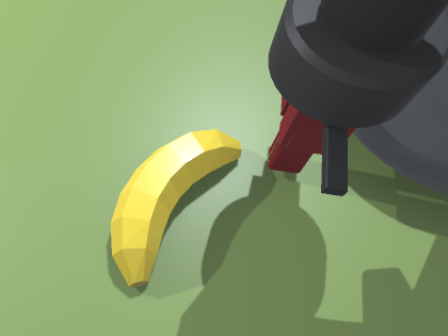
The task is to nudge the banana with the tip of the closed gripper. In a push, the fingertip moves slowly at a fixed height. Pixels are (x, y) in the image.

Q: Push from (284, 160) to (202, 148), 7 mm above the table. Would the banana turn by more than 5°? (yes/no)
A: yes
